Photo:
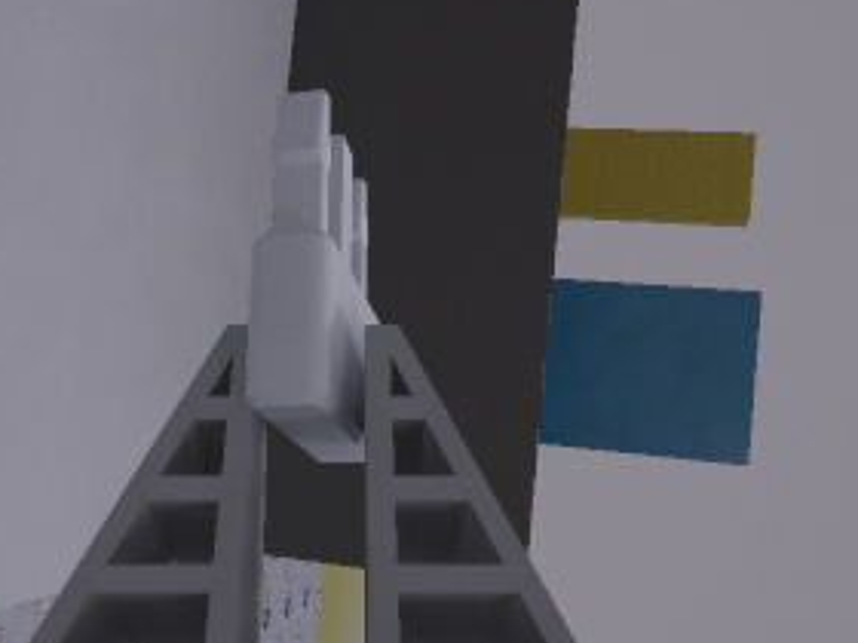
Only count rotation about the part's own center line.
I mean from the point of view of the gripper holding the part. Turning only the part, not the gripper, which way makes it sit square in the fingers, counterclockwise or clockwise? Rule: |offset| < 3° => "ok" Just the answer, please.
clockwise
